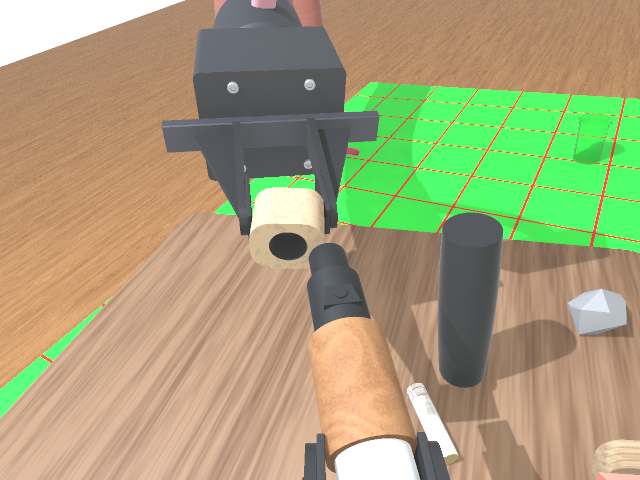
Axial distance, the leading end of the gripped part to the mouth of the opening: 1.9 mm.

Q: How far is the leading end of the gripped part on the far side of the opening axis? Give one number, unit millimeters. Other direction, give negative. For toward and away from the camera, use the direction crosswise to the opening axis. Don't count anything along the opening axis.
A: 2
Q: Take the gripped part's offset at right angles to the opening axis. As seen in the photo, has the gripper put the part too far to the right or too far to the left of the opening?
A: It has put it too far to the right.
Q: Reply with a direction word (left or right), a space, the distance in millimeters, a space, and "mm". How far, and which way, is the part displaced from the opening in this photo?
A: right 13 mm
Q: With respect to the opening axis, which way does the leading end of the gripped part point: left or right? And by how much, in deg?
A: left, 8°
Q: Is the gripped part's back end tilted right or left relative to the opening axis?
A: right
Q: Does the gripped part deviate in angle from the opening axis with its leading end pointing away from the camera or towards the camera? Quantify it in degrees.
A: towards, 1°
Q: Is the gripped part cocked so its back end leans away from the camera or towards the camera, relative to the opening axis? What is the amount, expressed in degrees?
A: away, 1°
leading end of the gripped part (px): (326, 255)
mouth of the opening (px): (288, 246)
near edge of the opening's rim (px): (287, 232)
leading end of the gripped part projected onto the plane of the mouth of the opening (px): (326, 252)
